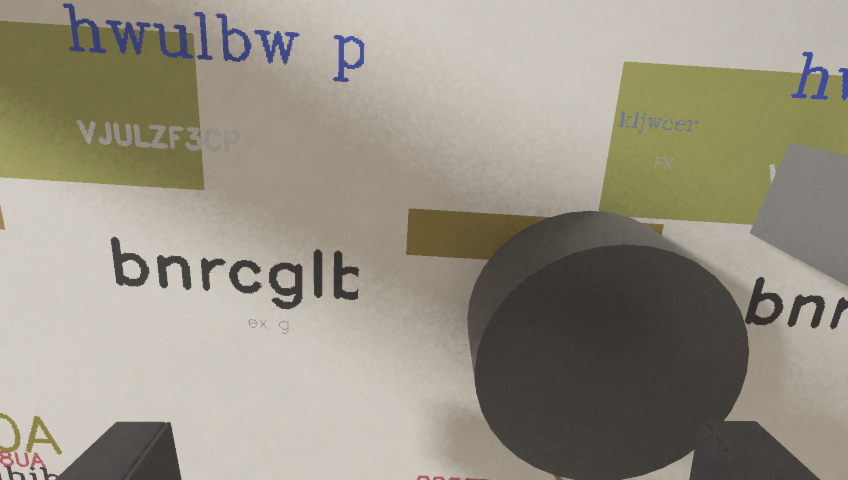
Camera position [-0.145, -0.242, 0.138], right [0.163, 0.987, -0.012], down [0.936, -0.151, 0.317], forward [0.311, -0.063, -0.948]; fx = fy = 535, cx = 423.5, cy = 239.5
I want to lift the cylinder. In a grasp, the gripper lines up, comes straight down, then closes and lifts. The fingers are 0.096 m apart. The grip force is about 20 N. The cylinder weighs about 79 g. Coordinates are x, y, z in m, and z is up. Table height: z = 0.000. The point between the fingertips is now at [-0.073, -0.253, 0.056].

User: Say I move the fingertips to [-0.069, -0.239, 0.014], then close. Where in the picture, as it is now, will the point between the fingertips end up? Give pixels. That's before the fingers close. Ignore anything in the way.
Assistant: [486, 357]

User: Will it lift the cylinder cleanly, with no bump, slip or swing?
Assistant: No

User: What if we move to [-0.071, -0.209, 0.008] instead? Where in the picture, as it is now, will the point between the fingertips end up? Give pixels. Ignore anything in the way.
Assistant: [594, 323]

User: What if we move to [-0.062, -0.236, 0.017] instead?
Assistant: [502, 385]

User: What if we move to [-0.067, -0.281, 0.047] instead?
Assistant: [308, 475]

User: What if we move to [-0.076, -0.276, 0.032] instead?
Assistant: [335, 395]

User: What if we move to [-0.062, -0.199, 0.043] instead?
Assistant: [694, 436]

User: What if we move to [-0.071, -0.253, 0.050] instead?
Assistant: [435, 454]
